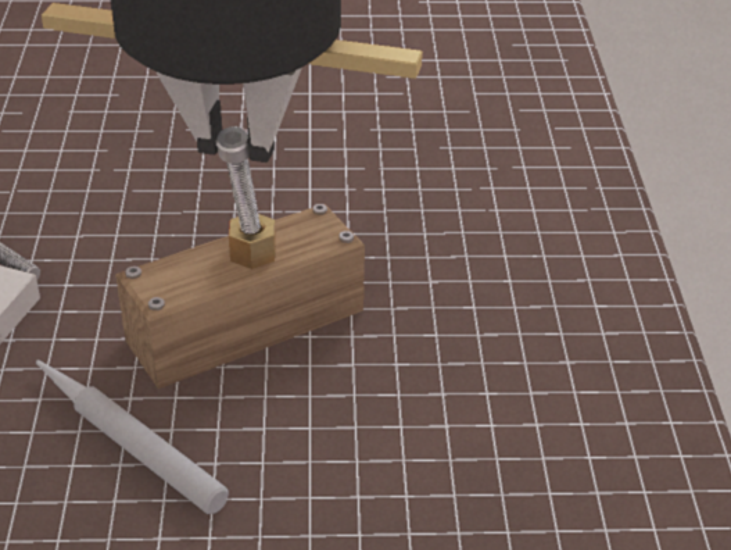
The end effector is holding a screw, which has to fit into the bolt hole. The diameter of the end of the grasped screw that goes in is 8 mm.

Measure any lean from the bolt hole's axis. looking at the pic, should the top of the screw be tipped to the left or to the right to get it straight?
right
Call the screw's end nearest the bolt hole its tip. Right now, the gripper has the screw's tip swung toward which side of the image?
Right
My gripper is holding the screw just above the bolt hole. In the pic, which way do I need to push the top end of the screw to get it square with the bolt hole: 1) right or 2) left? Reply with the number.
1
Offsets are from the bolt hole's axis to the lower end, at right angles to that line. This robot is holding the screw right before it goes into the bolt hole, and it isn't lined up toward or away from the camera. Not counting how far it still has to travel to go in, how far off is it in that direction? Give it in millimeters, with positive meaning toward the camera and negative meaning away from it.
+1.4 mm
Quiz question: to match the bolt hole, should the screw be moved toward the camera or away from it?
Away from it
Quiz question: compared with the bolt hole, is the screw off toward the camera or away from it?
Toward it
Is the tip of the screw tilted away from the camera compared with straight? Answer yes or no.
yes
